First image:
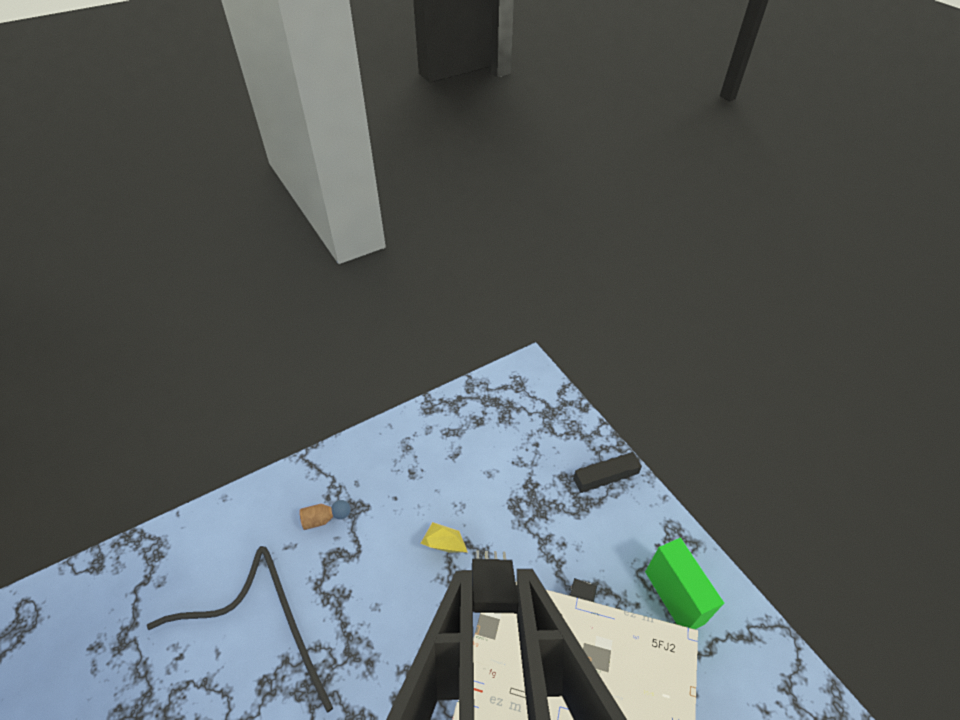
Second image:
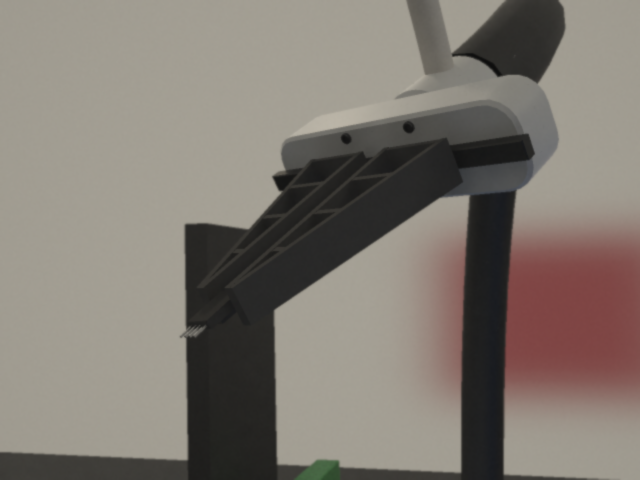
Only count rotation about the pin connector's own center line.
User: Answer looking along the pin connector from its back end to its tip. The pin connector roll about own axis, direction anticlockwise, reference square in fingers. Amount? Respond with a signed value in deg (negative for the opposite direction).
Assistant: -4.4
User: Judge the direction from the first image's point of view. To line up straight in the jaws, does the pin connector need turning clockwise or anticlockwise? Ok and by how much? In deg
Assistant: Anticlockwise, 4.4 degrees
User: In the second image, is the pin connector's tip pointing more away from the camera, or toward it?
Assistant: Toward
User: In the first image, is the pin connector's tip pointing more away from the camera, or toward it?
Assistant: Away
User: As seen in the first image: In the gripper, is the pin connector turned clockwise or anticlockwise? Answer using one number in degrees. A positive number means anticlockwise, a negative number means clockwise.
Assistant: -4.4
